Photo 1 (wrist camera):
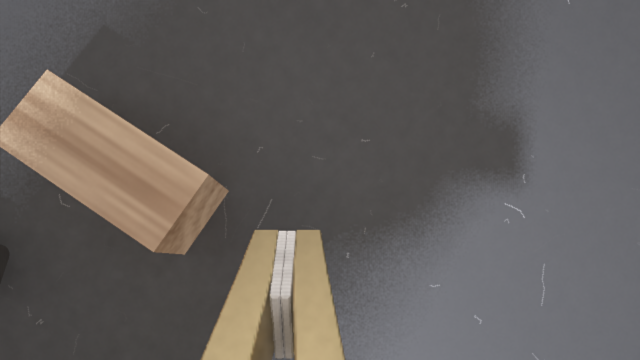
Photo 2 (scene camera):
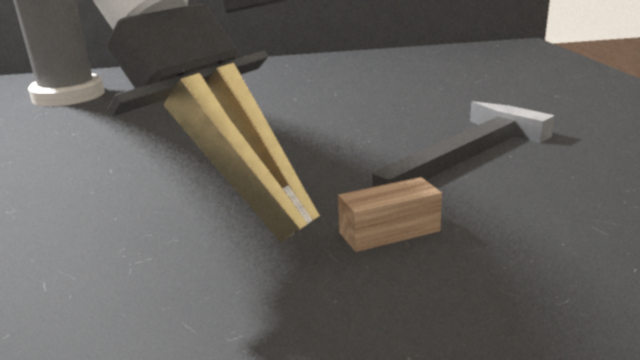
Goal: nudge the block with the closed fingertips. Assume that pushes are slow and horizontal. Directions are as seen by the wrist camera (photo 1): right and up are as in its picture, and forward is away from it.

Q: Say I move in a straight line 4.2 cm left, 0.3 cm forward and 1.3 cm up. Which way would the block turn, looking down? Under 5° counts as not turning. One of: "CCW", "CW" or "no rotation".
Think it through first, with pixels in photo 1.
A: The push goes from [288, 260] to [156, 218].
In photo 1, it goes mostly left.
The center of mass is at [120, 167]. Projected to the push's height, it's at [111, 163].
The push's line passes below the center of mass.
Pushing left, below the center of mass, turns it clockwise.
Answer: CW
